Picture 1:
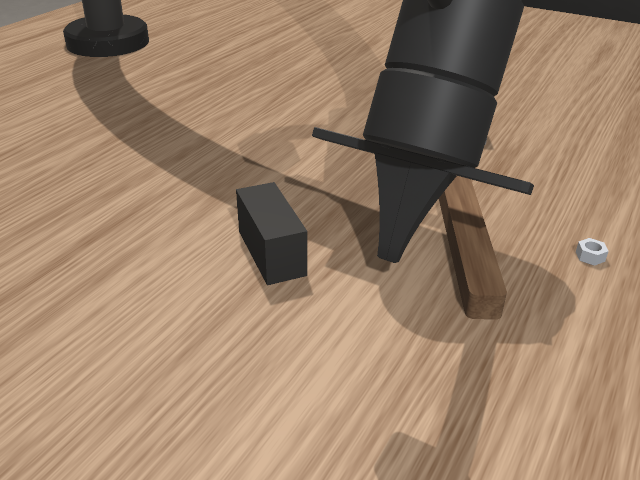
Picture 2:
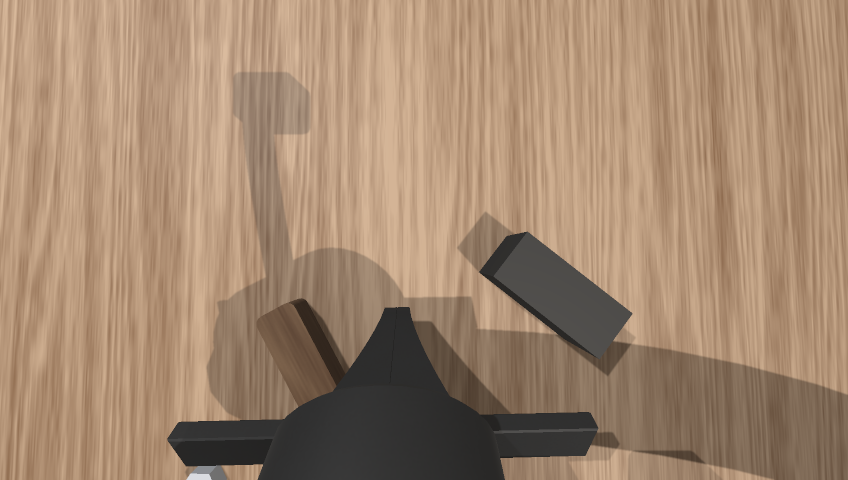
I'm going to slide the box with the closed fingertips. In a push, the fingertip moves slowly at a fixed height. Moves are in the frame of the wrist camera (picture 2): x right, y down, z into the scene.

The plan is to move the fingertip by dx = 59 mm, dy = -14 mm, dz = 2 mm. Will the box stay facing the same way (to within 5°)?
No.

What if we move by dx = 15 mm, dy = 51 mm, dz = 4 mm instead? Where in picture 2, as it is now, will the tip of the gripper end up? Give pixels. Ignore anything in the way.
(428, 409)
